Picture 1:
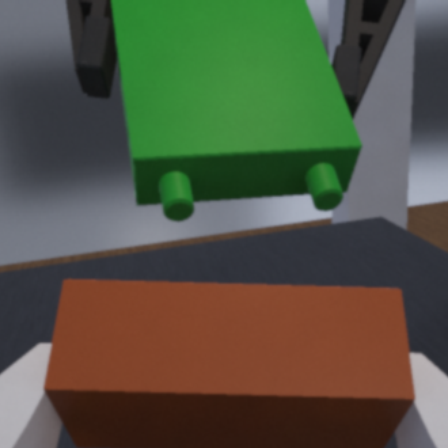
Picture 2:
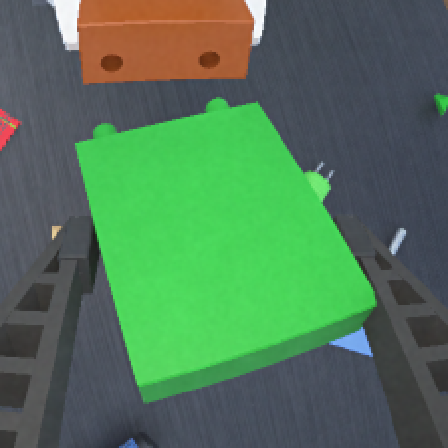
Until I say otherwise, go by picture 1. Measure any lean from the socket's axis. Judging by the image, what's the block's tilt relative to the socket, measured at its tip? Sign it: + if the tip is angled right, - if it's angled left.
11°
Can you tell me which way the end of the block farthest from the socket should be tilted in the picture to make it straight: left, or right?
Right
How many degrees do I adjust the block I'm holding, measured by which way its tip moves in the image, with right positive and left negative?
-11°
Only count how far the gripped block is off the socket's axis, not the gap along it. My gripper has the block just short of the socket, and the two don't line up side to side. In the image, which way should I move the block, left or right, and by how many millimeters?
Left, 2.7 mm
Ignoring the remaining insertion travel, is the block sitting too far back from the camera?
No.
